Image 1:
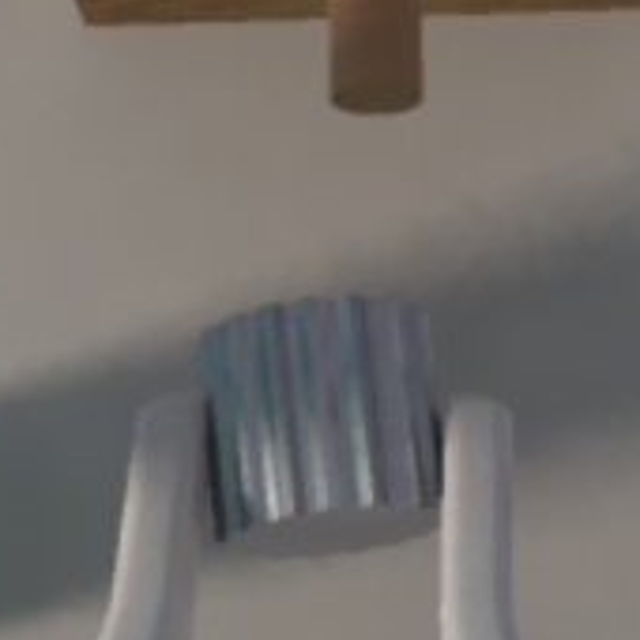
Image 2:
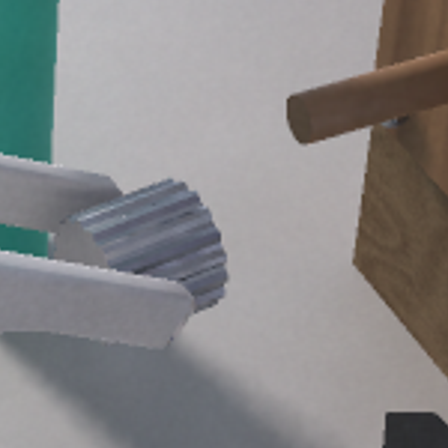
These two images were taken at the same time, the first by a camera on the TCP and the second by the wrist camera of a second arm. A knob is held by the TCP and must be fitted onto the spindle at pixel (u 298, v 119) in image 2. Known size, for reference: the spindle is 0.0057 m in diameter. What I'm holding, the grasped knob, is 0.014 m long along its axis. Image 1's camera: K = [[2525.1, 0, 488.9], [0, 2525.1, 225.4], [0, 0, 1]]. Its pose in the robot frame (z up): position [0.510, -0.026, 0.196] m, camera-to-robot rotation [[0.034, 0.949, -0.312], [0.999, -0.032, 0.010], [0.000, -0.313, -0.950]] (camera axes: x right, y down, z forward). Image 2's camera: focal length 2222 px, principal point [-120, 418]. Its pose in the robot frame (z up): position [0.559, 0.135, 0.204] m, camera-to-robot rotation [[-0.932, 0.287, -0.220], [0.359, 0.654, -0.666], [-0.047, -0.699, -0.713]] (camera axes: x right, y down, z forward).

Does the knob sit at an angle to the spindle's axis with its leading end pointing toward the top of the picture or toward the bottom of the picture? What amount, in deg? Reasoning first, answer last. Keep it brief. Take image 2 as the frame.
Leading end at [191, 242]
10 mm back along its center line: [116, 271]
If it were straight, that would be at [112, 265]
The difference has a component of 6.2 px toward the bottom of the picture
At about 8.76 px/mm, that's 6.2 / 8.76 = 0.7 mm
Its rear end leans asin(0.7 / 10) = 4° that way, so its leading end points toward the top of the picture
Final answer: 4° up

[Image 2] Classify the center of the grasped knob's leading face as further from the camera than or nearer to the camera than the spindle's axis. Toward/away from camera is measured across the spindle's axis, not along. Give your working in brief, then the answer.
Image 2: leading end at [191, 242], spindle at [298, 119]
Image 1: leading end at [311, 330], spindle at [376, 99]
Let g be the gap along the axis, d the offset away from image 2's camera, and s the offset downward in image 2
s ≈ 9.7 mm
In image 2 it looks 15.3 mm out along the axis: 0.91 g + 0.42 d - 0.01 s = 15.3
In image 1 it looks -4.7 mm across the axis (right is positive): -0.7 d + 0.72 s = -4.7
Solving: g = 9.2 mm, d = 16.7 mm
Final answer: Further

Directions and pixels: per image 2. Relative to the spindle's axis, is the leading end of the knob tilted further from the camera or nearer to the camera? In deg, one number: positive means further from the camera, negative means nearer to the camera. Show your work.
Leading end at [191, 242]
10 mm back along its center line: [116, 271]
If it were straight, that would be at [112, 265]
The difference has a component of 2.1 px nearer to the camera
At about 2.96 px/mm, that's 2.1 / 2.96 = 0.7 mm
Its rear end leans asin(0.7 / 10) = 4° that way, so its leading end points further from the camera
Final answer: 4

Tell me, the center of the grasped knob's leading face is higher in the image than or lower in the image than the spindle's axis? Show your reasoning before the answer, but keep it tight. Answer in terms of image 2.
Leading end at [191, 242], spindle at [298, 119]
Gap along the axis ≈ 9.2 mm
Pushed straight on, it lands at [262, 220]
Its miss has a component of 86.6 px toward the bottom of the picture
Scale that way ≈ 8.9 px/mm
Offset = 86.6 / 8.9 = 9.7 mm
Final answer: Lower

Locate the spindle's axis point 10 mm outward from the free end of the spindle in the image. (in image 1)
[379, 255]

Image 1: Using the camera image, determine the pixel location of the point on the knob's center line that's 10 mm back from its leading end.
[328, 475]

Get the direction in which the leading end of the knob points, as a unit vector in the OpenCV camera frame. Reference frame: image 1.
[-0.13, -0.94, 0.31]

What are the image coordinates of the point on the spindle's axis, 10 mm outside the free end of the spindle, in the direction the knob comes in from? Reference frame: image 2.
[216, 143]

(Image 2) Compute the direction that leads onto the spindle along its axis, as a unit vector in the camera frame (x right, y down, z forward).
[0.93, -0.29, 0.22]

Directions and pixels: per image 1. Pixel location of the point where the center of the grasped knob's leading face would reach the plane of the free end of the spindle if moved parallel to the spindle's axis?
[310, 199]
